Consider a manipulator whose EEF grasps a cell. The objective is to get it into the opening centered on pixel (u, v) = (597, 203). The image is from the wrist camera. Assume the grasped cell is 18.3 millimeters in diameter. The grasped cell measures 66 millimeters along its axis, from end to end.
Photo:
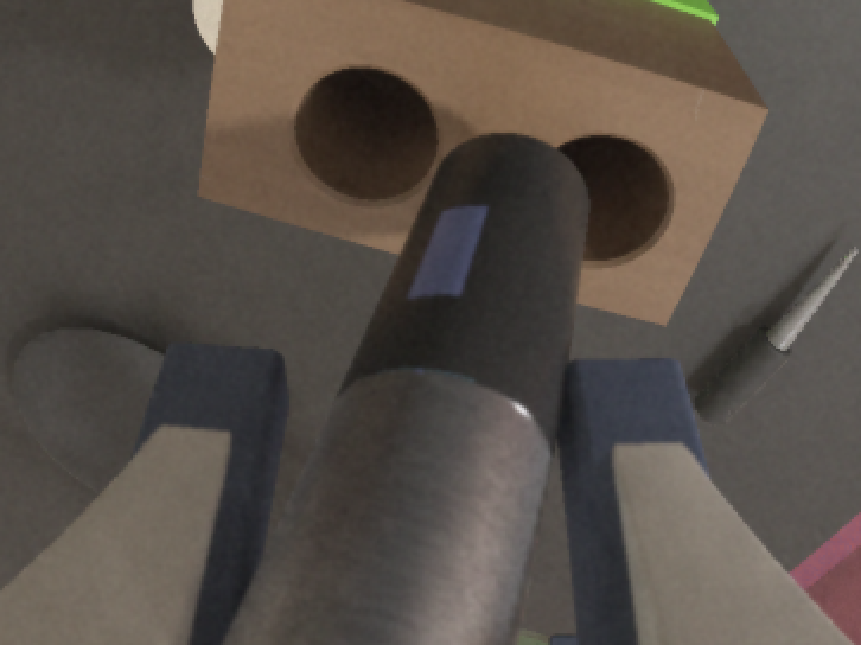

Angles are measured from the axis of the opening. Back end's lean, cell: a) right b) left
b
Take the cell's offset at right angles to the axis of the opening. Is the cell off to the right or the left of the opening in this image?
The left
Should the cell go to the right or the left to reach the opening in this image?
The right
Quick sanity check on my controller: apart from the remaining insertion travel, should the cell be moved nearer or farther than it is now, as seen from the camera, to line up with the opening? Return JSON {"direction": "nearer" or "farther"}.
{"direction": "farther"}
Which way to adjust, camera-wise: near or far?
Far.
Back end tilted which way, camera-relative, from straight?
Away from the camera.
